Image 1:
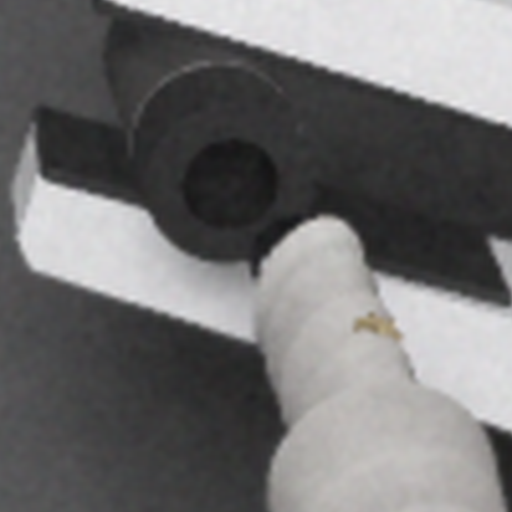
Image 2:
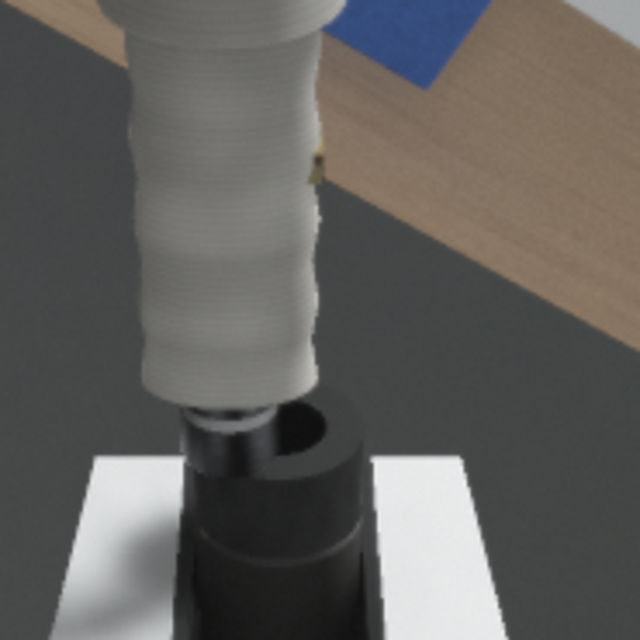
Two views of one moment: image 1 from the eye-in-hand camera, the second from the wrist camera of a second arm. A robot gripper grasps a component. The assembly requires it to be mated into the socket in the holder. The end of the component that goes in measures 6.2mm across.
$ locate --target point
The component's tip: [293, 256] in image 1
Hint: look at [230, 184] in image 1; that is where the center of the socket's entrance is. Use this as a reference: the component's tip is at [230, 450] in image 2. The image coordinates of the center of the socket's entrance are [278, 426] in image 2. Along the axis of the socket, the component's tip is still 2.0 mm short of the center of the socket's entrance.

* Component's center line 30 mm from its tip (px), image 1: [378, 474]
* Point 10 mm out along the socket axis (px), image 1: [254, 248]
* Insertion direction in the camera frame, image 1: [-0.22, -0.55, 0.81]
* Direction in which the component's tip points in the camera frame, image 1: [-0.22, -0.55, 0.81]
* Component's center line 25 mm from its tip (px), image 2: [223, 95]
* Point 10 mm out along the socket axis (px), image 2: [278, 300]
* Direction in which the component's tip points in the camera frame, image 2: [0.00, 0.81, 0.59]
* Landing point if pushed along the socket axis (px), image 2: [230, 474]
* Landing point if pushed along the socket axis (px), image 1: [288, 243]

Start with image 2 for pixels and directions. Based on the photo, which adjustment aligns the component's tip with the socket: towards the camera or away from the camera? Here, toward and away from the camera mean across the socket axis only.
Away

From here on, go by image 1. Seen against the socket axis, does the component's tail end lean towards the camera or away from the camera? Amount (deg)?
0°
